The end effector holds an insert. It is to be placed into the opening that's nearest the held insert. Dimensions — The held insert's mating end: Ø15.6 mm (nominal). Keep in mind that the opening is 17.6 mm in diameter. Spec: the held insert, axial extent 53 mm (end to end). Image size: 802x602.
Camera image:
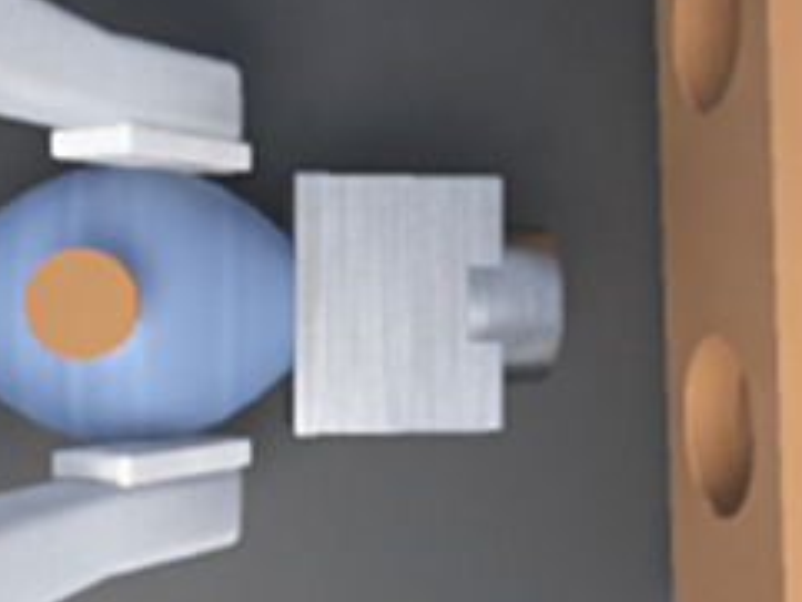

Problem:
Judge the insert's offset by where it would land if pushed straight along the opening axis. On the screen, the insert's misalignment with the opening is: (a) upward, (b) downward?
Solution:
(a) upward
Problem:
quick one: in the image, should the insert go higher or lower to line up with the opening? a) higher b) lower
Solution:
b
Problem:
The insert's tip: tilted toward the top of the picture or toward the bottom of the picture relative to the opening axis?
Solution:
Down
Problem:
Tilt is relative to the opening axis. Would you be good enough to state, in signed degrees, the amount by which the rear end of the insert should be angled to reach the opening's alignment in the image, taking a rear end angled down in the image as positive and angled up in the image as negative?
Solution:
+2°
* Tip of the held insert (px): (542, 304)
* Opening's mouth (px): (717, 427)
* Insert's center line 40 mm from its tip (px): (117, 304)
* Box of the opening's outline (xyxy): [686, 339, 753, 516]
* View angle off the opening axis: 68 degrees
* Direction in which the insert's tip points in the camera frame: [0.98, 0.00, 0.21]
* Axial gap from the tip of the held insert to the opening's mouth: 18 mm
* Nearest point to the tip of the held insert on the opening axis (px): (546, 436)
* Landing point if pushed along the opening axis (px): (714, 298)
